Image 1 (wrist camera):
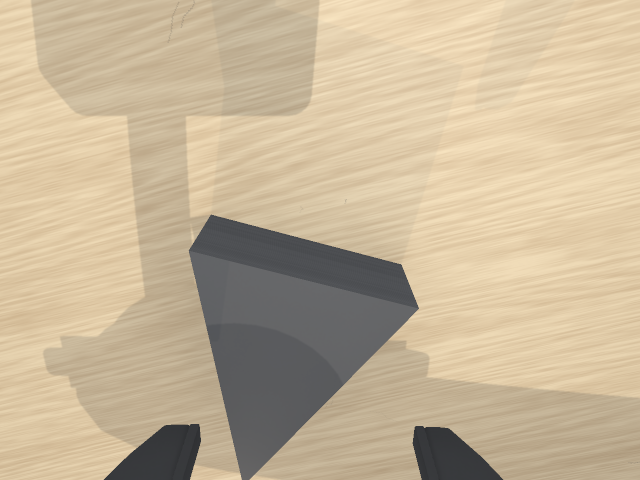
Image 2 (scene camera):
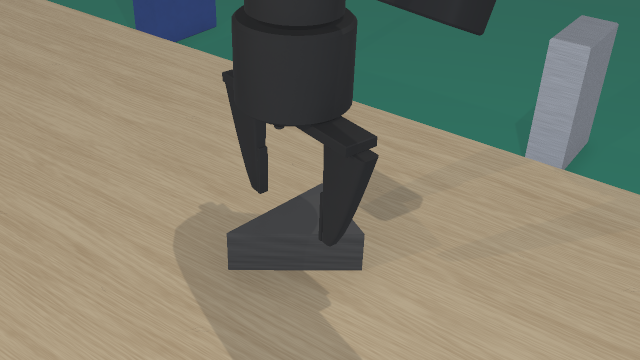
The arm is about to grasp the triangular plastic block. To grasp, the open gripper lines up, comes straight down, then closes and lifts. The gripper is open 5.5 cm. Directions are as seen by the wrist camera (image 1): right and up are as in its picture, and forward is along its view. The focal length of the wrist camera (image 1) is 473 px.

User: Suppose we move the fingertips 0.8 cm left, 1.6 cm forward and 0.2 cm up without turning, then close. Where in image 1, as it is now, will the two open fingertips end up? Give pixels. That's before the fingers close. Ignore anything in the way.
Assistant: [187, 402] and [375, 404]

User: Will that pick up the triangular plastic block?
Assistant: Yes

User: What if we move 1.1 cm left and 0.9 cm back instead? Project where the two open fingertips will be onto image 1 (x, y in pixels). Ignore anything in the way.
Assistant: [143, 447] and [374, 449]

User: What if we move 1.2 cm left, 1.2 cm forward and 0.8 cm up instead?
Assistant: [167, 387] and [361, 389]
